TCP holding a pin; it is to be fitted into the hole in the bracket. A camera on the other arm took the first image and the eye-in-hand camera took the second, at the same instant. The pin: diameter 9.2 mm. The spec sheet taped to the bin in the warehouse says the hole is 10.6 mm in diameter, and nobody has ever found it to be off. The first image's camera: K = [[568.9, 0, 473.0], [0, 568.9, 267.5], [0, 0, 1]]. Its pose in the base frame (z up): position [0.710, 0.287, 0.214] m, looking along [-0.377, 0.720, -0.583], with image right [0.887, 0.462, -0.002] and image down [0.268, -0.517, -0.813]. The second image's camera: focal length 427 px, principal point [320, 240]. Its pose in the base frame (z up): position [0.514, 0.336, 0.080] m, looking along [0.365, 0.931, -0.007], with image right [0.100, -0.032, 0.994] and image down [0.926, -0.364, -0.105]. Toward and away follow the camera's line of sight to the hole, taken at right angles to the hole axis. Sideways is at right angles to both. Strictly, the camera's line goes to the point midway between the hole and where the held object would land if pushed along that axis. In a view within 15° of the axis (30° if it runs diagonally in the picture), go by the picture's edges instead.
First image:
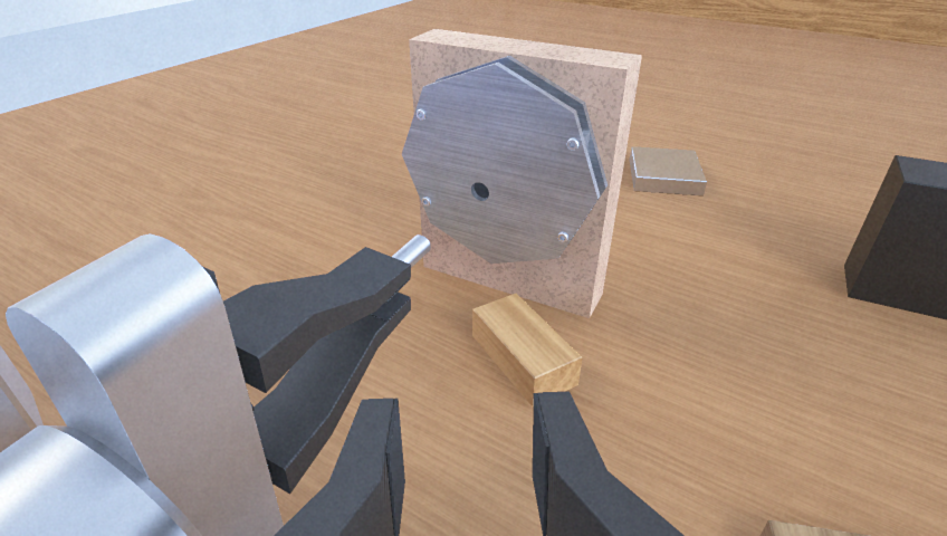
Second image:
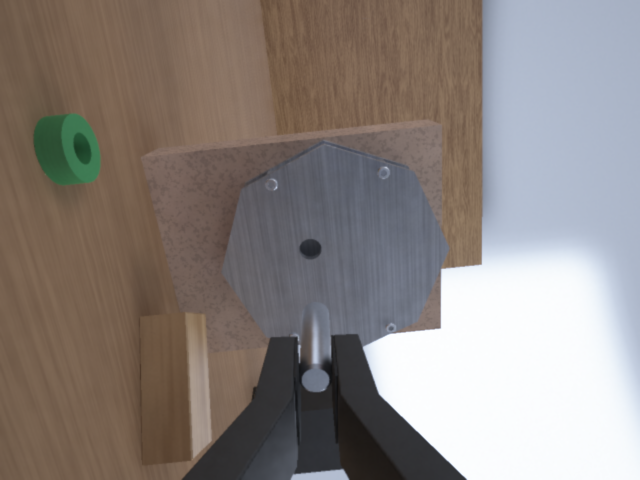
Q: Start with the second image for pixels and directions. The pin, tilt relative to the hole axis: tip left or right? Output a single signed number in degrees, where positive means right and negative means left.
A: 1
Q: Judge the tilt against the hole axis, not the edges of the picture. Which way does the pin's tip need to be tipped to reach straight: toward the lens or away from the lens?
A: Toward the lens, by 2°.
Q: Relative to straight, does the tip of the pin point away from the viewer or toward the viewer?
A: away
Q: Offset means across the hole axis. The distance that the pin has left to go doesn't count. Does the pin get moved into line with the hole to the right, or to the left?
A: left
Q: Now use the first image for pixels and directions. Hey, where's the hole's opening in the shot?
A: [480, 191]
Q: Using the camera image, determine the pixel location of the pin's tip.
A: [423, 242]
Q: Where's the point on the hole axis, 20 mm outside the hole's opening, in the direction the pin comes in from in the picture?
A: [461, 208]
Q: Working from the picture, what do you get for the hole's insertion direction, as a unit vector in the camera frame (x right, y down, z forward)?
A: [0.46, -0.52, 0.72]
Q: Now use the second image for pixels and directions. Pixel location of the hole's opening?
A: [310, 249]
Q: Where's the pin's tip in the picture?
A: [315, 312]
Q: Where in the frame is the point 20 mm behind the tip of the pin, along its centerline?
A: [315, 345]
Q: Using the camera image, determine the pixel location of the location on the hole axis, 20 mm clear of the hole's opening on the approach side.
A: [310, 267]
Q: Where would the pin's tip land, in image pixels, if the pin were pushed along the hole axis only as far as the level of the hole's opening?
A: [312, 249]
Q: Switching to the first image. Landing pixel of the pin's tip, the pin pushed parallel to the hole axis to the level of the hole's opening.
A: [480, 189]
